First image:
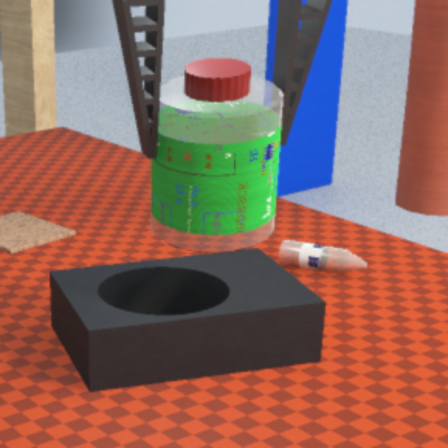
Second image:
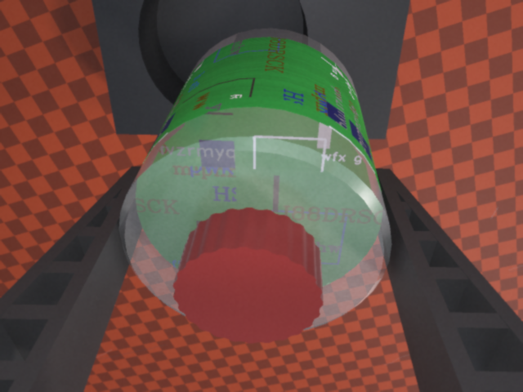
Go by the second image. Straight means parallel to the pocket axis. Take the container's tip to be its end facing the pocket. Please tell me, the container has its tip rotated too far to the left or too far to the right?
Too far to the right.
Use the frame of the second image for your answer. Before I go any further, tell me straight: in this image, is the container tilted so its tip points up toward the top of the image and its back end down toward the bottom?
Yes
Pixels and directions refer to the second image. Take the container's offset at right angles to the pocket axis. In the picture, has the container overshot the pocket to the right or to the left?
It has overshot to the right.
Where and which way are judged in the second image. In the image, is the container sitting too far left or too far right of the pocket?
Right
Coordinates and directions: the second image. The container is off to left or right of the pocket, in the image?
Right
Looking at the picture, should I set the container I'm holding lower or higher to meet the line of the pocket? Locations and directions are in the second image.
higher
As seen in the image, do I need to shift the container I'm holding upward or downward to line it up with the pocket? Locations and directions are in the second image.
upward
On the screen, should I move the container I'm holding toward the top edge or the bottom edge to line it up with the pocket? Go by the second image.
top
